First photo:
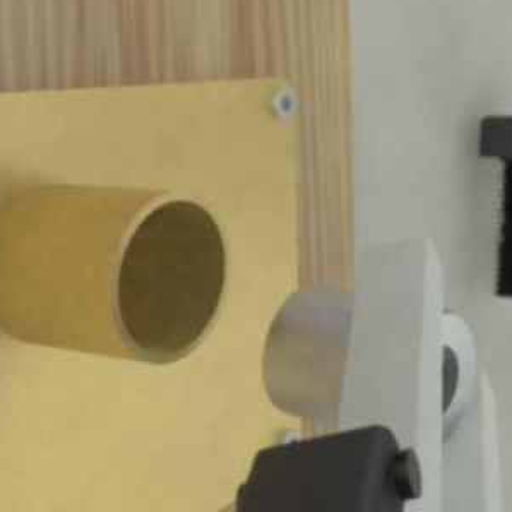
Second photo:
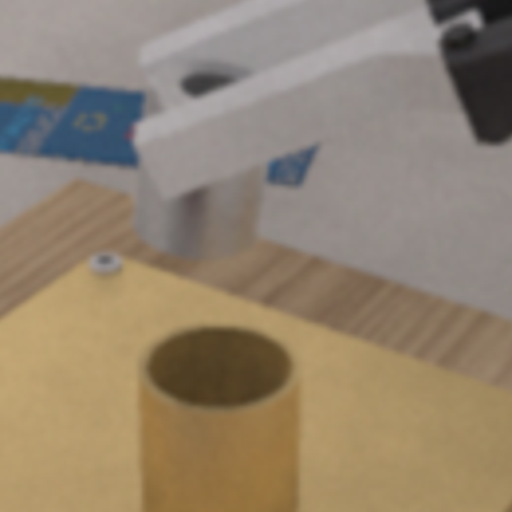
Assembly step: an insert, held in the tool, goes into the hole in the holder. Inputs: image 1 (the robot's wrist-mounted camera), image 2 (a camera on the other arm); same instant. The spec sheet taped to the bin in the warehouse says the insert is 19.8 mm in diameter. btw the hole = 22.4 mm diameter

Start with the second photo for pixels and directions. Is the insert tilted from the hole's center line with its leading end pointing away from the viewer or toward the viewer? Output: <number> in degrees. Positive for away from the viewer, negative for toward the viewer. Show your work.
Leading end at (195, 226)
20 mm back along its center line: (209, 112)
If it were straight, that would be at (194, 111)
The difference has a component of 0.5 px toward the viewer
At about 2.94 px/mm, that's 0.5 / 2.94 = 0.2 mm
Its rear end leans asin(0.2 / 20) = 1° that way, so its leading end points away from the viewer
Answer: 1

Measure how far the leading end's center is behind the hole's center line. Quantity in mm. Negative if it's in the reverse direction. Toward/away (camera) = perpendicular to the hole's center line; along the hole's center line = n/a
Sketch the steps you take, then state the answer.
The second photo: leading end at (195, 226), hole at (219, 365)
The first photo: leading end at (308, 347), hole at (175, 276)
Let g be the gap along the axis, d the offset away from the second photo's camera, and s the offset to the right in the second photo
s ≈ -3.6 mm
In the second photo it looks 21.8 mm out along the axis: 0.83 g + 0.56 d = 21.8
In the first photo it looks 8.3 mm across the axis (down is positive): 0.65 d + 0.76 s = 8.3
Solving: g = 14.8 mm, d = 17.0 mm
Answer: 17.0

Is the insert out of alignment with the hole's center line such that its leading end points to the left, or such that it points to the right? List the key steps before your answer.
Leading end at (195, 226)
20 mm back along its center line: (209, 112)
If it were straight, that would be at (194, 111)
The difference has a component of 15.6 px to the right
At about 6.64 px/mm, that's 15.6 / 6.64 = 2.3 mm
Its rear end leans asin(2.3 / 20) = 7° that way, so its leading end points to the left
Answer: left
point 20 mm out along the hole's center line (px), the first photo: (282, 288)
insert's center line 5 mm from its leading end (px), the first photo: (333, 354)
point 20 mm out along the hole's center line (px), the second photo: (219, 253)
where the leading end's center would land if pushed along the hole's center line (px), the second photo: (196, 307)
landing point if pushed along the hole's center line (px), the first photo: (232, 337)
